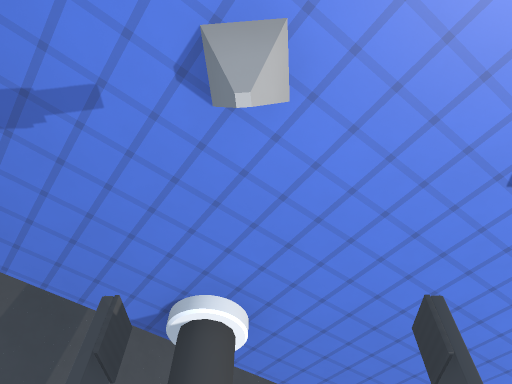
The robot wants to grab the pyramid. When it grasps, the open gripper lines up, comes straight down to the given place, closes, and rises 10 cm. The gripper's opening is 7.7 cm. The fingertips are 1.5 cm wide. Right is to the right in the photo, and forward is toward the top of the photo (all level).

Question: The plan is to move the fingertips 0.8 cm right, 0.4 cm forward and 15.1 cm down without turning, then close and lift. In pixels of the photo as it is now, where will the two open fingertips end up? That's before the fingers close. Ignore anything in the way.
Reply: (215, 86) and (348, 83)

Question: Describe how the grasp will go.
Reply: It's held firmly, and lifts cleanly.
